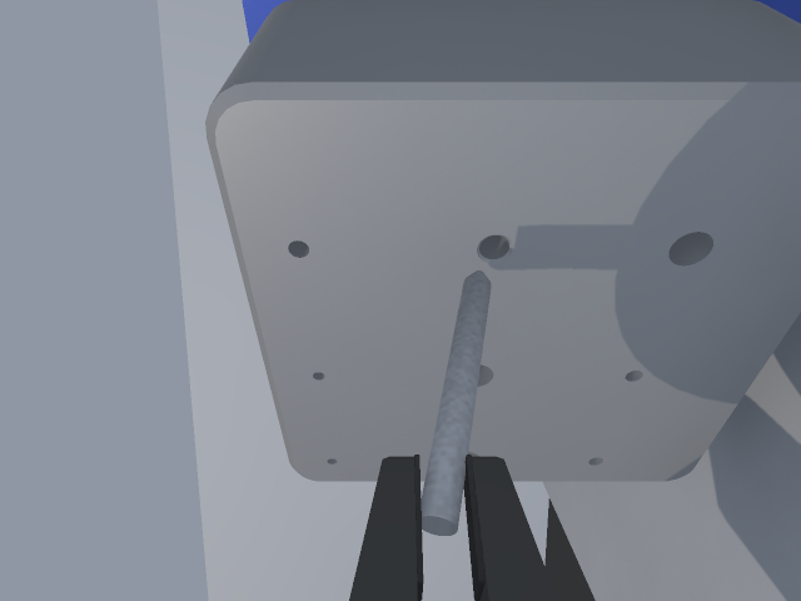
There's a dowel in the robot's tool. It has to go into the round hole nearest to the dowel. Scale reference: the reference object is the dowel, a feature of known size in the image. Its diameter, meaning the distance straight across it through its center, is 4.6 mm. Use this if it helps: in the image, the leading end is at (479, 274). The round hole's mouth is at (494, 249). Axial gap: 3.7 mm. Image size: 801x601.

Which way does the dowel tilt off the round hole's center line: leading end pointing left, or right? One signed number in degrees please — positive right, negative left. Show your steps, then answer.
Leading end at (479, 274)
30 mm back along its center line: (454, 423)
If it were straight, that would be at (504, 424)
The difference has a component of 48.9 px left
At about 7.86 px/mm, that's 48.9 / 7.86 = 6.2 mm
Its rear end leans asin(6.2 / 30) = 12° that way, so its leading end points right
Answer: 12

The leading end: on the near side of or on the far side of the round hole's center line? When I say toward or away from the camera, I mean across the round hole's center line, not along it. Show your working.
Leading end at (479, 274), round hole at (494, 249)
Gap along the axis ≈ 3.7 mm
Pushed straight in, it lands at (476, 260)
Its miss has a component of 7.8 px to the far side
Scale that way ≈ 4.59 px/mm
Offset = 7.8 / 4.59 = 1.7 mm
Answer: far side
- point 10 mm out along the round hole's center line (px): (503, 287)
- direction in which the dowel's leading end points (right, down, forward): [0.21, -0.67, 0.71]
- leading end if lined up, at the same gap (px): (497, 262)
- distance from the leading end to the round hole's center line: 3.7 mm
